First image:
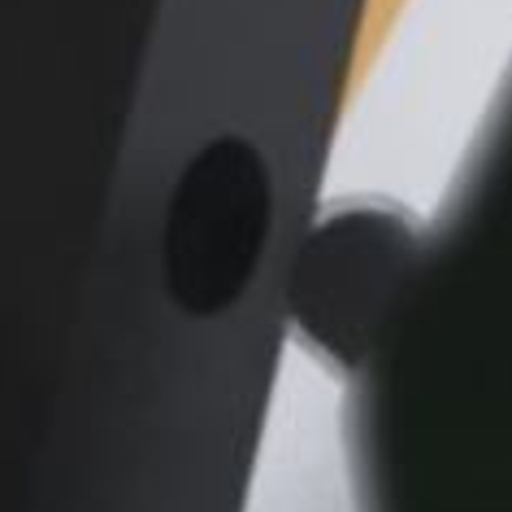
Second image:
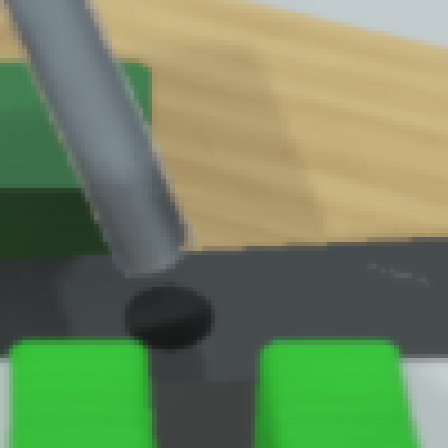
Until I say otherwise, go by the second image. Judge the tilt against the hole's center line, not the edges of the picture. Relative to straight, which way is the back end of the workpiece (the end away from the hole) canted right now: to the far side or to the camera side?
Far side
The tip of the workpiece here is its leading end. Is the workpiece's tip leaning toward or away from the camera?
It's leaning toward the camera.
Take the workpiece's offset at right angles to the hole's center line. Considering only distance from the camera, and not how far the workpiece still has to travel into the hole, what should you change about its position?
Move it closer to the camera
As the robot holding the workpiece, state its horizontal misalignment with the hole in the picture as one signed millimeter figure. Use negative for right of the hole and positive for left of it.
+1.2 mm
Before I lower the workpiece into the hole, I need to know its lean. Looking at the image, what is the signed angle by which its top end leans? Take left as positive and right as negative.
22.8°
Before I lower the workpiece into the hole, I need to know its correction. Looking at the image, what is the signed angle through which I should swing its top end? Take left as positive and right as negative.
-22.8°
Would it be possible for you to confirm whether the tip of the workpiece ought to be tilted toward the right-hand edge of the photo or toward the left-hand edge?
It ought to be tilted toward the left-hand edge.
